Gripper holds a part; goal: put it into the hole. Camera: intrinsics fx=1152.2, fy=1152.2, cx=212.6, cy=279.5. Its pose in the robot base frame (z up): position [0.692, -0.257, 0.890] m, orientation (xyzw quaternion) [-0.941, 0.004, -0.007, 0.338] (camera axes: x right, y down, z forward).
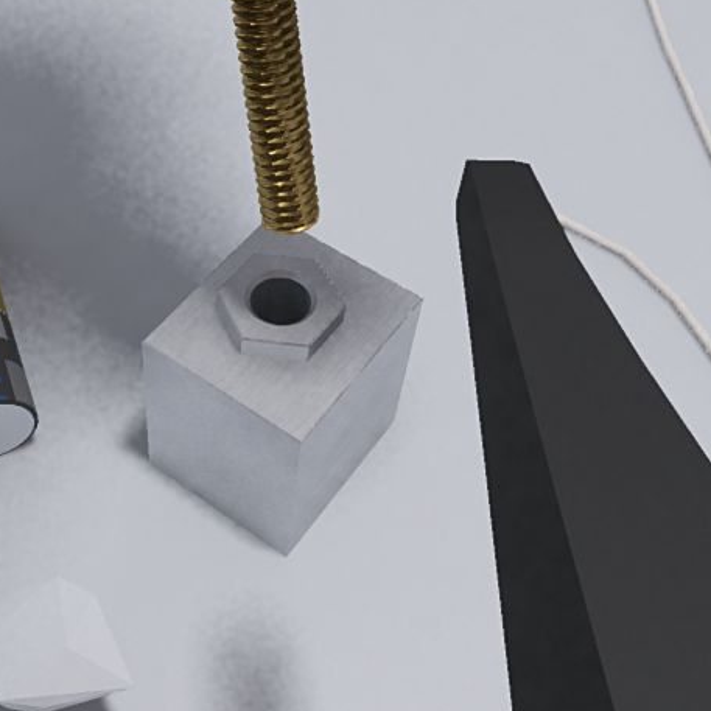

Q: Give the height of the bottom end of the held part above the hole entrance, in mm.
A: 24.9 mm
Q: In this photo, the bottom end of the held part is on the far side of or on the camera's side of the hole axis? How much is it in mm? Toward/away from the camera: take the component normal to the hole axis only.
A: Camera's side, 3.3 mm
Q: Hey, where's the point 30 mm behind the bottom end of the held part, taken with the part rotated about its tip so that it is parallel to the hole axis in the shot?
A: [303, 81]
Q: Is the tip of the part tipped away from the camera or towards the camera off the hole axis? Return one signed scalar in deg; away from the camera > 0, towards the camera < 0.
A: -15
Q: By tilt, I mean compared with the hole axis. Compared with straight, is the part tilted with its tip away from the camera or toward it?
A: It's tilted with its tip toward the camera.
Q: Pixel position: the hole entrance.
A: [280, 297]
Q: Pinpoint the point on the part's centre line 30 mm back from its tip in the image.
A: [269, 53]
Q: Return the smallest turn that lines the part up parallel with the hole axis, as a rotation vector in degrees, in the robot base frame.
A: [16, 9, 0]
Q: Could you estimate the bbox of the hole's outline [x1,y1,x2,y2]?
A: [250, 273, 311, 322]
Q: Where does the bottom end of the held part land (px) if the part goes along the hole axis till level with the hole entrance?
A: [282, 311]
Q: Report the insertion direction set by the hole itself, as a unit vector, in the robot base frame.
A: [0.00, 0.00, -1.00]
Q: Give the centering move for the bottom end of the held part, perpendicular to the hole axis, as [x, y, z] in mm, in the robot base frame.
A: [-0.2, 3.4, 0.0]
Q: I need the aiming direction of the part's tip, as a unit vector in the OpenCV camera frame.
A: [0.15, 0.81, 0.56]
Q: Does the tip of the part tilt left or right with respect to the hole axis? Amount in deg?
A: Right, 11 degrees
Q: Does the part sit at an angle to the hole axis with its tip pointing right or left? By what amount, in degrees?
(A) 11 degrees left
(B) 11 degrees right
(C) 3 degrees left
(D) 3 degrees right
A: B
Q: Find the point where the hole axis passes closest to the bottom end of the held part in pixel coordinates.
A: [288, 205]
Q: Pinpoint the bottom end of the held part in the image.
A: [291, 219]
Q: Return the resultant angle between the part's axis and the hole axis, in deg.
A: 18 degrees
